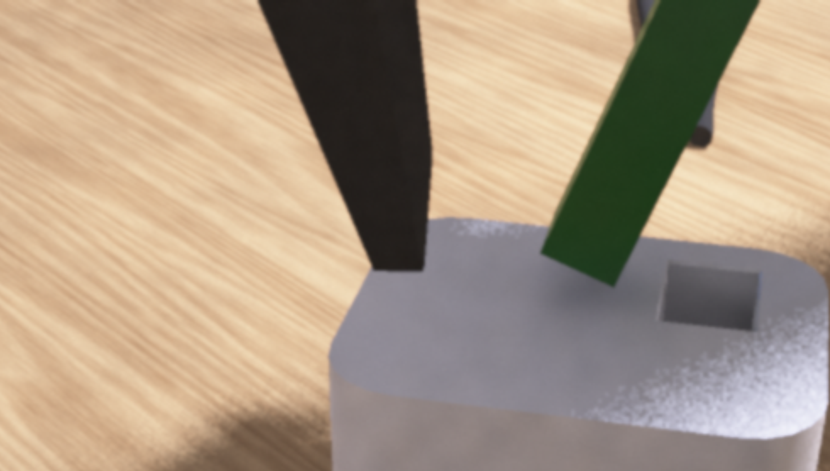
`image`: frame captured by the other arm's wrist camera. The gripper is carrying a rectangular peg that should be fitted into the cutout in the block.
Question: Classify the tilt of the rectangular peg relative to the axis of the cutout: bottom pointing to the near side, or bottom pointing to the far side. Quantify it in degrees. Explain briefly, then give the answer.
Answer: If it were straight, the rectangular peg would be seen about 63° from end-on
It's seen about 67° from end-on
Its top leans 67 - 63 = 4° to the far side, so its bottom points to the near side
Final answer: 4° to the near side
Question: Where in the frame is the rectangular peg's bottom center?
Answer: [583, 248]
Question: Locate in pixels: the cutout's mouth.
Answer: [710, 294]
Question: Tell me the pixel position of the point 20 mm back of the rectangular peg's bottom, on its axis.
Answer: [644, 123]
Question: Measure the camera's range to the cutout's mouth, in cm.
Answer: 22.0 cm
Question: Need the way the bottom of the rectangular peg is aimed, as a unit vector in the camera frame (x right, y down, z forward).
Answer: [-0.39, 0.78, 0.50]
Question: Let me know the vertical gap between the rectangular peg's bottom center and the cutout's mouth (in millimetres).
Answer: 6.1
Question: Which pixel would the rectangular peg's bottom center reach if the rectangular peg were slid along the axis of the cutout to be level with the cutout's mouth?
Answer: [581, 287]
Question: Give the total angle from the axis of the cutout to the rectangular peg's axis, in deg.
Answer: 21
